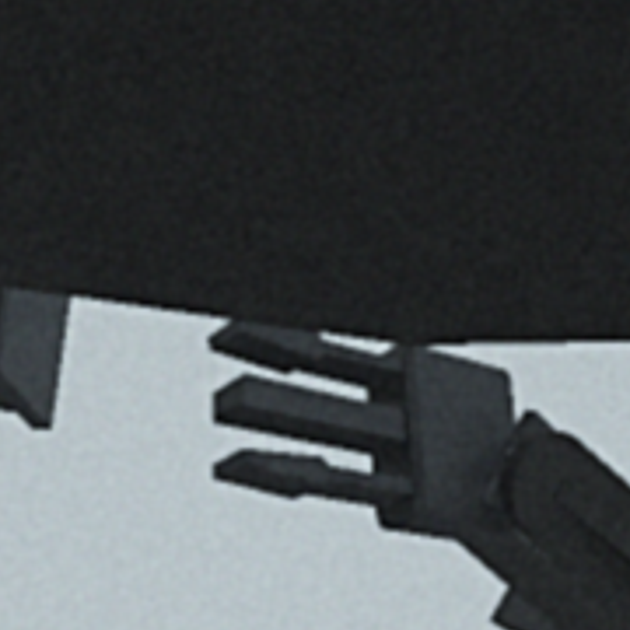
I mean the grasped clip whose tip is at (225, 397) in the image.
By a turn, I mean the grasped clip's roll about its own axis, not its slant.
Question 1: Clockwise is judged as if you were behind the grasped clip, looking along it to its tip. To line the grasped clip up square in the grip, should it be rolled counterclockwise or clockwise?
Counterclockwise
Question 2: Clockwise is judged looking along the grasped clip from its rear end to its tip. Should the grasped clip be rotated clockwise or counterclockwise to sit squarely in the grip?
Counterclockwise
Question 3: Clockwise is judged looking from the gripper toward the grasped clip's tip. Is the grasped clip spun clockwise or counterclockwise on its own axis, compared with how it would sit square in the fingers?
Clockwise
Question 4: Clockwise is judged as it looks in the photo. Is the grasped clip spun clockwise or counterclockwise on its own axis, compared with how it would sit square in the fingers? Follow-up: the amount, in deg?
Counterclockwise, 26.8 degrees
